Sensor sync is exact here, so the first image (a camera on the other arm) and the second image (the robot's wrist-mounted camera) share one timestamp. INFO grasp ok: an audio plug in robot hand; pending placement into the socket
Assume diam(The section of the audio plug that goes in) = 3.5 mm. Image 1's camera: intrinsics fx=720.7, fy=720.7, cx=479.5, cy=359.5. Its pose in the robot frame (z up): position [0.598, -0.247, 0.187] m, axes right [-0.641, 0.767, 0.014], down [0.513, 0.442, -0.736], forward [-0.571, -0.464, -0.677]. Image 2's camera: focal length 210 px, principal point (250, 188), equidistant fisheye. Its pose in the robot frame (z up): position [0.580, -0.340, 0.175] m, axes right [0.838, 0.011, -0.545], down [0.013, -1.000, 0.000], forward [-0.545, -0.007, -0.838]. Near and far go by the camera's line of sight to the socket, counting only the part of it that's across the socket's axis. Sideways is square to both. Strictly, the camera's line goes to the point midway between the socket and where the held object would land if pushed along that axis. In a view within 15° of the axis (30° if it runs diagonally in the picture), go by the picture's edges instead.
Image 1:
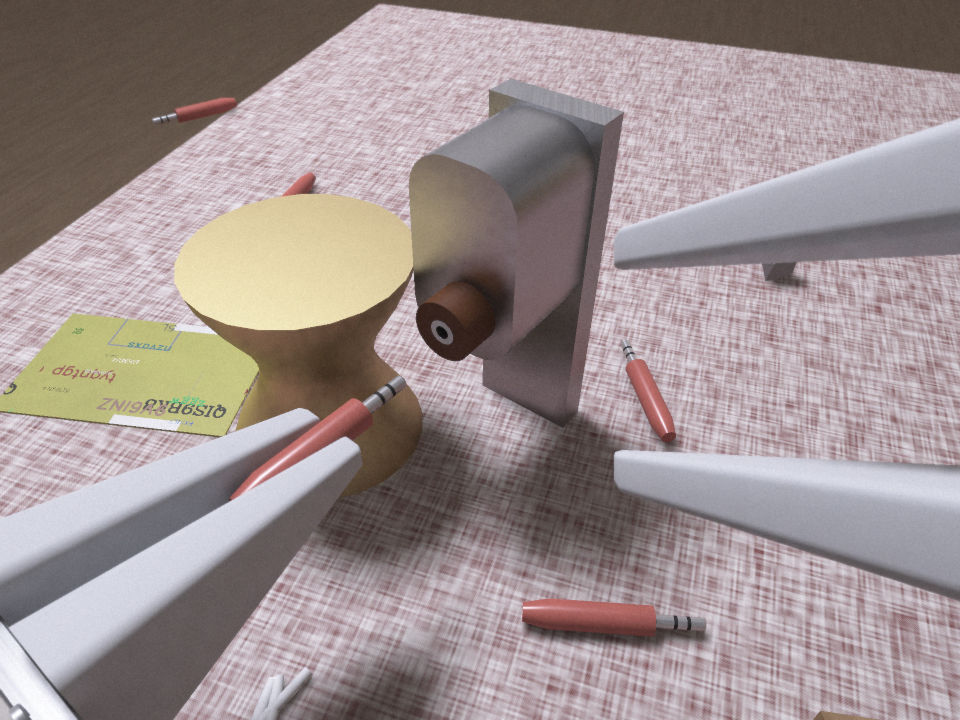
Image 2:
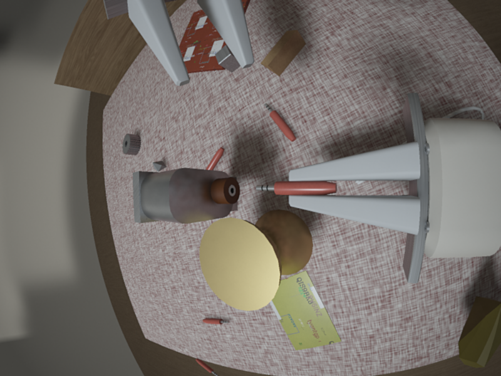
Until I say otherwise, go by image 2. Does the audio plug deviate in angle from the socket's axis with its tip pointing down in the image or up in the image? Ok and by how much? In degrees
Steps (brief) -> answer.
Tip at (256, 188)
30 mm back along its center line: (302, 188)
If it were straight, that would be at (302, 185)
The difference has a component of 2.5 px down in the image
At about 1.79 px/mm, that's 2.5 / 1.79 = 1.4 mm
Its rear end leans asin(1.4 / 30) = 3° that way, so its tip points up in the image
Final answer: up, 3°
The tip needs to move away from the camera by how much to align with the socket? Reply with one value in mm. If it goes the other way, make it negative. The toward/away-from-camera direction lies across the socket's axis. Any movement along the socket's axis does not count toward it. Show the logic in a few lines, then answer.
Image 2: tip at (256, 188), socket at (232, 190)
Image 1: tip at (402, 380), socket at (442, 332)
Let g be the gap along the axis, d the offset away from image 2's camera, and s the offset downward in image 2
s ≈ -0.9 mm
In image 2 it looks 15.4 mm out along the axis: 0.79 g + 0.62 d = 15.4
In image 1 it looks 2.9 mm across the axis (down is positive): 0.62 d - 0.79 s = 2.9
Solving: g = 16.7 mm, d = 3.5 mm
Final answer: -3.5
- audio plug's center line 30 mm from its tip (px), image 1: (308, 453)
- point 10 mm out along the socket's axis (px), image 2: (244, 190)
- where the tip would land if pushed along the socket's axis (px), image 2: (235, 189)
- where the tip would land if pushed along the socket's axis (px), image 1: (445, 344)
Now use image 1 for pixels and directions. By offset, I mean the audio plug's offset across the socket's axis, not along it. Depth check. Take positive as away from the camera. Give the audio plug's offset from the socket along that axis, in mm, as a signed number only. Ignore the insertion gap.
+2.3
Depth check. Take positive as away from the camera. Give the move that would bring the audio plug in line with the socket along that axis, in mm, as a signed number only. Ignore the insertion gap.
-2.3
